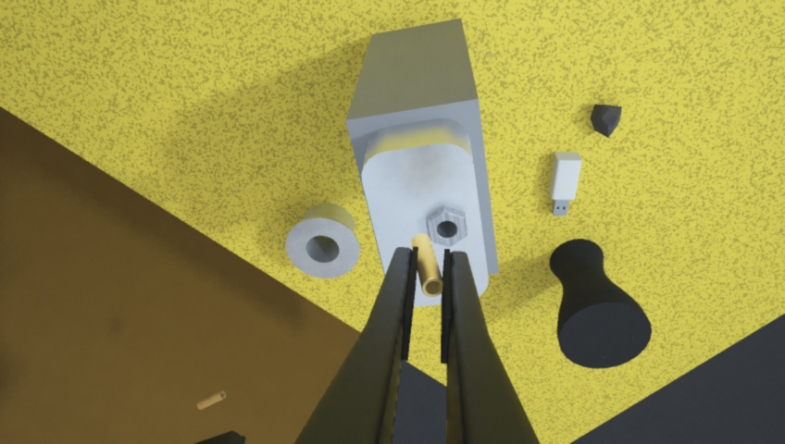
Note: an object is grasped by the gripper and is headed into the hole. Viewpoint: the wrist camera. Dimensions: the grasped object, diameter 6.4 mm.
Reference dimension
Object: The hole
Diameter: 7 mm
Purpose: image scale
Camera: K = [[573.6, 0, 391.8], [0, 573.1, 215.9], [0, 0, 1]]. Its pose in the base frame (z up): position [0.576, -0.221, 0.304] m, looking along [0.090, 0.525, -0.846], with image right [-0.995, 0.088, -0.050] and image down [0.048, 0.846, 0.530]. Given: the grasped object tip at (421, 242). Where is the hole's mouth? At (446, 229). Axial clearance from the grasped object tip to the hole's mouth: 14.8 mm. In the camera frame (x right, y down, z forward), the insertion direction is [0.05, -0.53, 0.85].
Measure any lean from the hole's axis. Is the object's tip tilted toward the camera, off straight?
No.

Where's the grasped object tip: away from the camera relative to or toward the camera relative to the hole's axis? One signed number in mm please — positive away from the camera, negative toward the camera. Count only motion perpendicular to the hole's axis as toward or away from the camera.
-5.2

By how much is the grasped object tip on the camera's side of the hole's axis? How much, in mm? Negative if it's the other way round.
5.2

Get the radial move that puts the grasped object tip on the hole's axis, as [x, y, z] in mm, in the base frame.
[-8.4, 5.5, 0.0]

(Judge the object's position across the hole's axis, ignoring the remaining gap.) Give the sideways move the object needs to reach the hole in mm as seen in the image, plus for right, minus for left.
+8.5 mm

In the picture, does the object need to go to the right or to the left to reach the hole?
It needs to go to the right.

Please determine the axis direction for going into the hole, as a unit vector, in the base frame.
[0.00, 0.00, -1.00]

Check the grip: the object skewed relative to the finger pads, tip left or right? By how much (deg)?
10° left

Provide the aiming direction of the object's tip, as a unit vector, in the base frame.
[0.15, 0.07, -0.99]

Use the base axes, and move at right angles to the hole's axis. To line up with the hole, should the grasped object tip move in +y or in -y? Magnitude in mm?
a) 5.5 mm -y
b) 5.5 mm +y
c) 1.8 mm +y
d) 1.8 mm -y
b

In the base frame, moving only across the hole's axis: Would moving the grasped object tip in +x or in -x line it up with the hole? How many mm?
8.4 mm -x
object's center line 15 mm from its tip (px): (427, 267)
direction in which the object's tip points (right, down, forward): [-0.09, -0.46, 0.89]
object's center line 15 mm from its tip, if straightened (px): (420, 271)
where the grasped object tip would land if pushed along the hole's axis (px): (421, 217)
